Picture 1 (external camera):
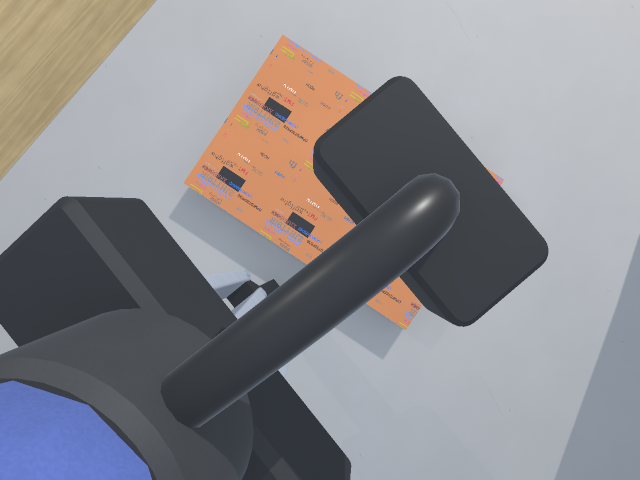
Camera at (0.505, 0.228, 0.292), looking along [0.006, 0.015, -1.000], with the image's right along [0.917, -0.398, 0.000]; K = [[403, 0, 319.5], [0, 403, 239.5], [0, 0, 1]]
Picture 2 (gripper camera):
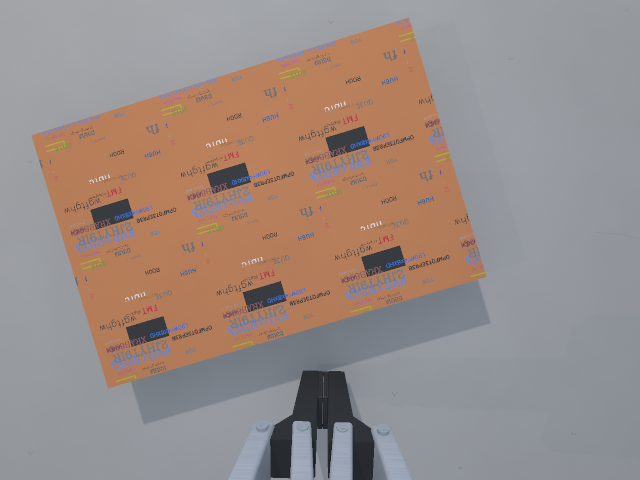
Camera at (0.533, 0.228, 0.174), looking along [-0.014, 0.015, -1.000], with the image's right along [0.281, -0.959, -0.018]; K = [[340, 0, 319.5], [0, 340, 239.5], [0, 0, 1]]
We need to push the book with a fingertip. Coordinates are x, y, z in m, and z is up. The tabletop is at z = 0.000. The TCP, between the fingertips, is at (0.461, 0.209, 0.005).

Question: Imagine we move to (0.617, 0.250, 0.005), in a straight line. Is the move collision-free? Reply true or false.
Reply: false

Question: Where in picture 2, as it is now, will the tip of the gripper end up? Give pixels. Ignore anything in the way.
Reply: (332, 60)

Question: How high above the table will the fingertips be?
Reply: 0.005 m

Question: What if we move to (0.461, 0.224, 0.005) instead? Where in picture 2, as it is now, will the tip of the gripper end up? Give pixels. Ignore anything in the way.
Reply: (293, 376)

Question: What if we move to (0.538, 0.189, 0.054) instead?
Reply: (437, 255)
